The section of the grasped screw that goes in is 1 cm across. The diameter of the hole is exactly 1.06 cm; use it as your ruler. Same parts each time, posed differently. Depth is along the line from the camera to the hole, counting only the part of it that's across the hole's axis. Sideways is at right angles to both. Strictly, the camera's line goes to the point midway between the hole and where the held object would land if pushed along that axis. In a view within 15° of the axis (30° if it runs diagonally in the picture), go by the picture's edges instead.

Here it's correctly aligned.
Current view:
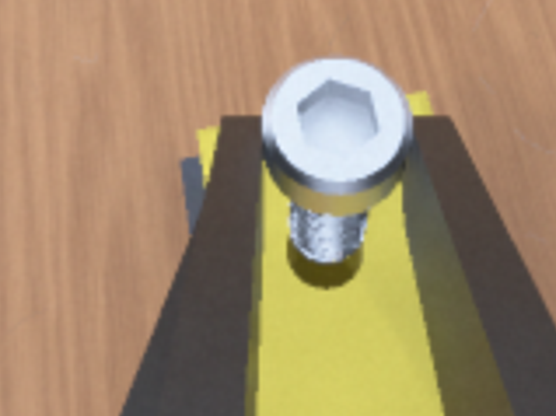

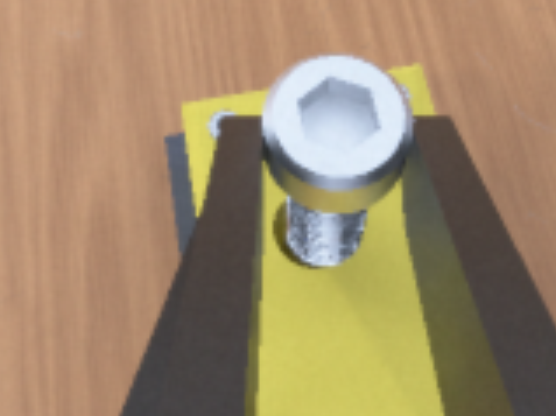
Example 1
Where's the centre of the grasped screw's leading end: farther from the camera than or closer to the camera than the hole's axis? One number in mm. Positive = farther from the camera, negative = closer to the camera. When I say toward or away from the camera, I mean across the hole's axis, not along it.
-0.7
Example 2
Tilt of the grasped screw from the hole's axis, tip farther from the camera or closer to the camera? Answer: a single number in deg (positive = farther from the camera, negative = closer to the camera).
-2
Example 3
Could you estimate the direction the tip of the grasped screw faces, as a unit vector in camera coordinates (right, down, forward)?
[-0.01, 0.58, 0.81]

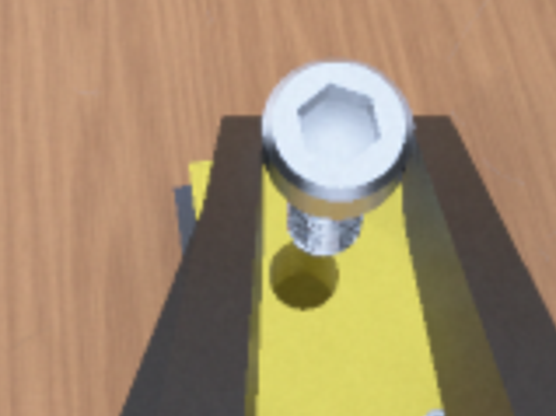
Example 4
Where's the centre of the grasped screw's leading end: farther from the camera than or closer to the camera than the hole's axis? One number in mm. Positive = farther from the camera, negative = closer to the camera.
-0.8
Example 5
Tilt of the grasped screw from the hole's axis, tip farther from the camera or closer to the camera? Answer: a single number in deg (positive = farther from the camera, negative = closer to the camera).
+2
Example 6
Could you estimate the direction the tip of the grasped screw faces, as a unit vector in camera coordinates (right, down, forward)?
[-0.01, 0.52, 0.85]

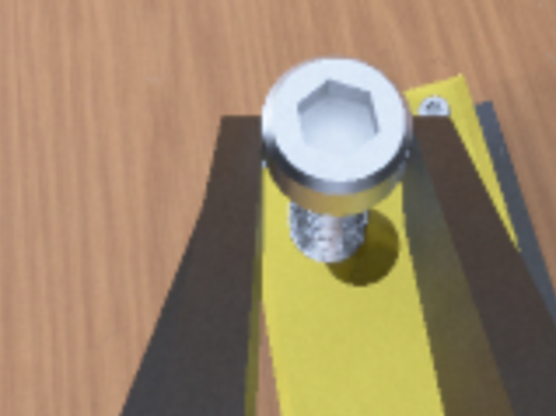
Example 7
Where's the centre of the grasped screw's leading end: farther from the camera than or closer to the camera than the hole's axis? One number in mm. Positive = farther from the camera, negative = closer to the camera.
+1.5
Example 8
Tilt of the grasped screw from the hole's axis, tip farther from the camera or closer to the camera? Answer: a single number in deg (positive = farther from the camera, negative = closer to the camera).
+7
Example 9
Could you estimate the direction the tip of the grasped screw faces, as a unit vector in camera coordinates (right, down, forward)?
[0.00, 0.56, 0.83]

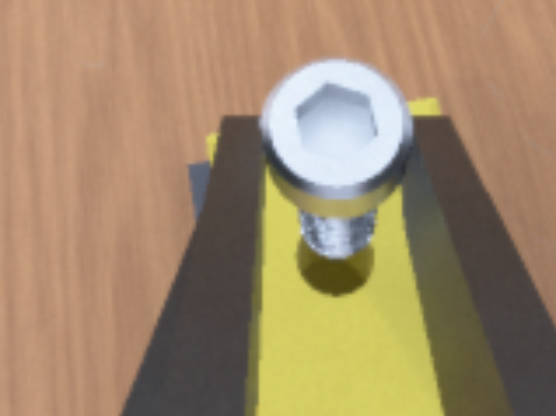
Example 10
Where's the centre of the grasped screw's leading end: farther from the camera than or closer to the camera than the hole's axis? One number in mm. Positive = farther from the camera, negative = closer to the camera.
+1.6
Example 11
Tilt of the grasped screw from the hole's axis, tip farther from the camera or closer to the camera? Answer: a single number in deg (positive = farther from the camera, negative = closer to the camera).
+2
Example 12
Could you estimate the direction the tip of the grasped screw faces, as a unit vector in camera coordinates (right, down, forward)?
[0.05, 0.53, 0.85]

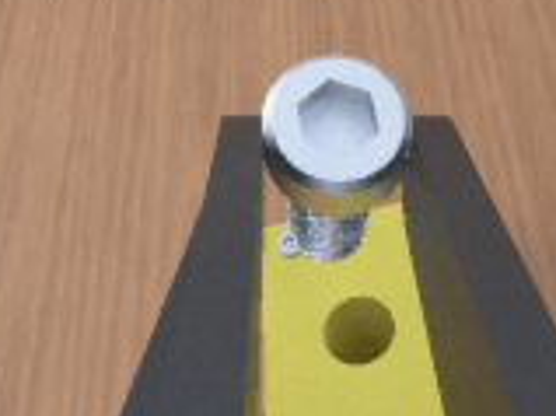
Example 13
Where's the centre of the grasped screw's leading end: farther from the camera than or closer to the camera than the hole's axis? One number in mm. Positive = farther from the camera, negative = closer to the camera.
-0.6
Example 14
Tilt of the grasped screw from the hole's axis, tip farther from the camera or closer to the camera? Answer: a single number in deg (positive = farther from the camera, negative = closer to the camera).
+18
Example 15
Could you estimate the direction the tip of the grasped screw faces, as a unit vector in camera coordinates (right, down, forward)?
[0.00, 0.56, 0.83]

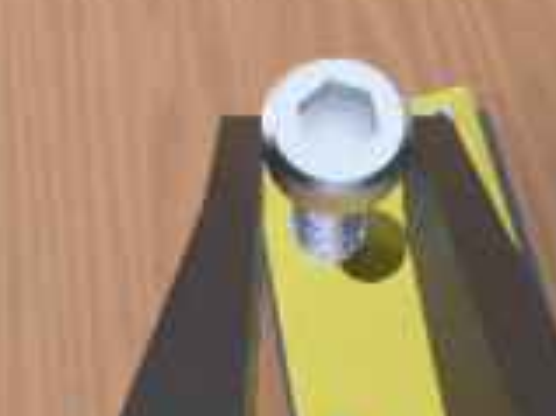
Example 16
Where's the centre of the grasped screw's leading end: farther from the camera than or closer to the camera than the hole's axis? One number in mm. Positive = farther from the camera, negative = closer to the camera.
-1.1
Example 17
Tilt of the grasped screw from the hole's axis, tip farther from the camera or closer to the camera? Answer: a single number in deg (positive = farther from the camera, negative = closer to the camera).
+4
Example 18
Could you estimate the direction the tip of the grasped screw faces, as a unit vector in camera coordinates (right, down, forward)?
[0.00, 0.56, 0.83]

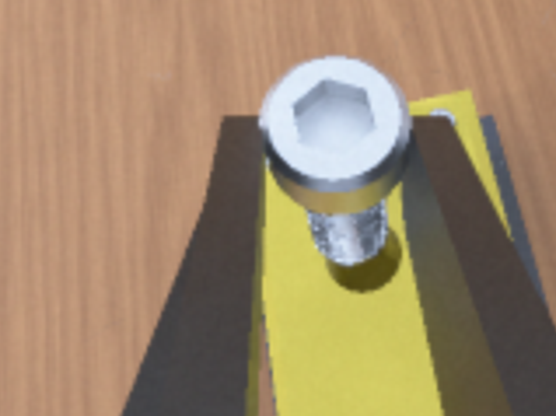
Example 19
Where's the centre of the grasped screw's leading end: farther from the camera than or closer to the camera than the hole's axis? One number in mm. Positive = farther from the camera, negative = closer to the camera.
+0.1
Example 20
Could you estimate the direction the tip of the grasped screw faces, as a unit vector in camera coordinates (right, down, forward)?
[0.10, 0.57, 0.82]
